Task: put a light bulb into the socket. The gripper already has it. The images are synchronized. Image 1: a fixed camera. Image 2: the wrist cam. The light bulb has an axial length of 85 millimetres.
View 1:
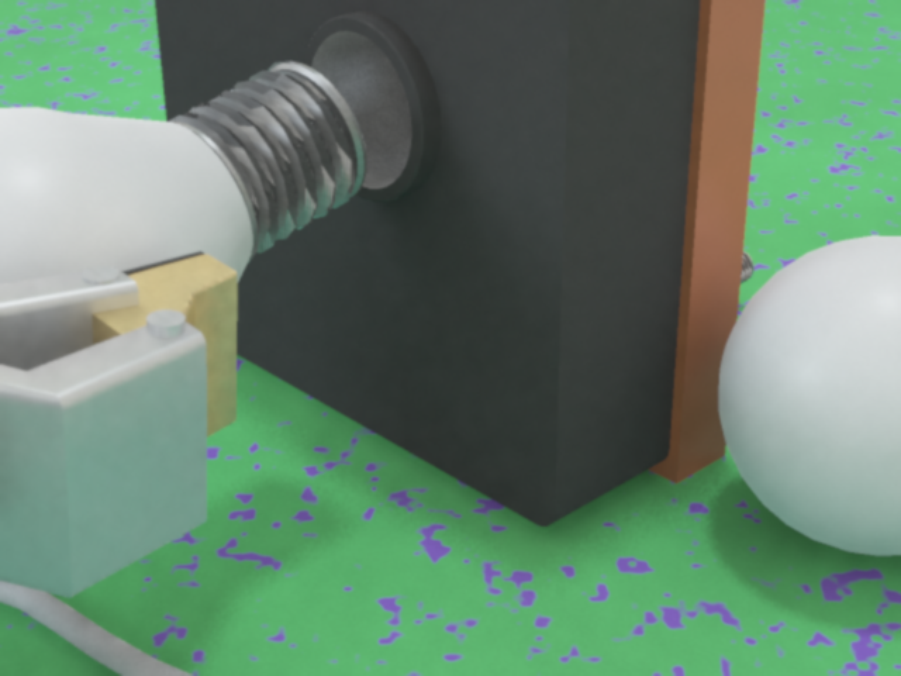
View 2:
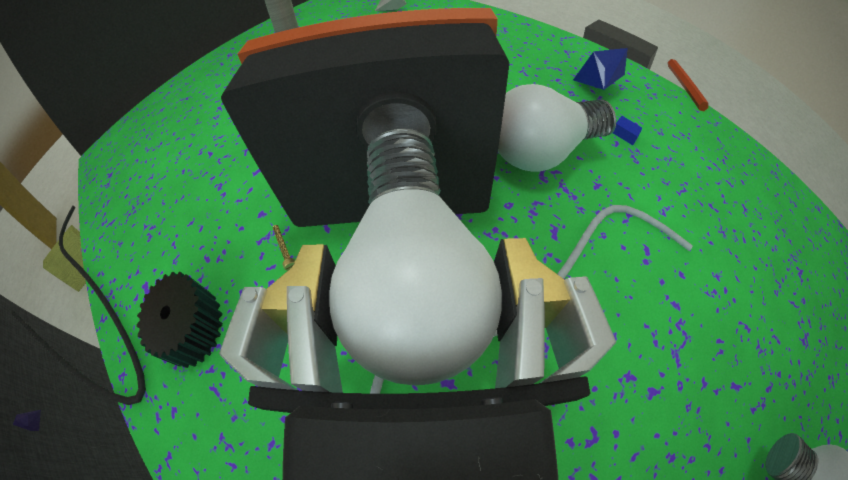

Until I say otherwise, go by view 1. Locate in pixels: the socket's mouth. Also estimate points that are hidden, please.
(358, 111)

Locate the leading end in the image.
(317, 129)

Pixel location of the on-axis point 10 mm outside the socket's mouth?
(312, 124)

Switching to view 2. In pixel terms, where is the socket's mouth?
(396, 130)

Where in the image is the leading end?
(399, 148)

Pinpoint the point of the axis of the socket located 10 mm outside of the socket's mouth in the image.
(396, 147)

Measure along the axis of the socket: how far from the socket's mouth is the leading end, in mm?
10.1 mm

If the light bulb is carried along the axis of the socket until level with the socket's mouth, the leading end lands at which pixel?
(399, 131)

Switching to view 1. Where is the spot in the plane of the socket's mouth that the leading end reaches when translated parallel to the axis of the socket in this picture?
(363, 116)

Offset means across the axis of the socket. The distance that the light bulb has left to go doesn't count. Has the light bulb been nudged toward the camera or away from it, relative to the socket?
Toward it

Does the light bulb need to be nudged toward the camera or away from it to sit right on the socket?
Away from it

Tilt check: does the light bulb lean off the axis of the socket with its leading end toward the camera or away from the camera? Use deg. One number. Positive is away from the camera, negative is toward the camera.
-1.5

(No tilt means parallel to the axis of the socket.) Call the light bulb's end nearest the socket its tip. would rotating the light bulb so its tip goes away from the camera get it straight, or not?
yes

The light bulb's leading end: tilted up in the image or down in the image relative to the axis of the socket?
up

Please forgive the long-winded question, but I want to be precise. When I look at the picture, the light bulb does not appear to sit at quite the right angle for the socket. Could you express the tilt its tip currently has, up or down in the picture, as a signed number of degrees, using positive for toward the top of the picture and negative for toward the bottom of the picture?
+11.0°

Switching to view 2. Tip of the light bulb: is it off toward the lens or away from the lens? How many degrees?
Toward the lens, 10.4°

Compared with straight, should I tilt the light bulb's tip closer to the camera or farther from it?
Farther from the camera.
